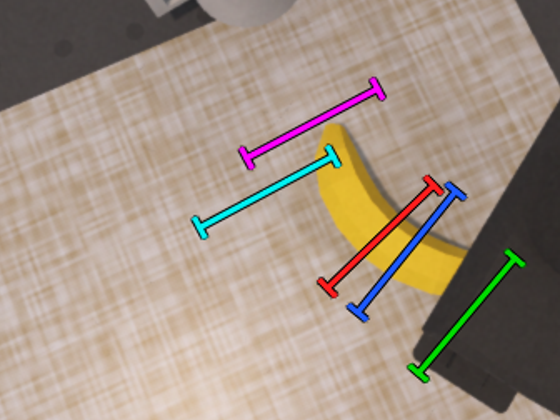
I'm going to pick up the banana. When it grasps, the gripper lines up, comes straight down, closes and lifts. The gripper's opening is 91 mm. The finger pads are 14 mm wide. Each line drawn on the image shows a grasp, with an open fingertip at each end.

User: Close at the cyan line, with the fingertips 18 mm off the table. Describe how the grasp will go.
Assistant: A finger hits the banana on the way in.
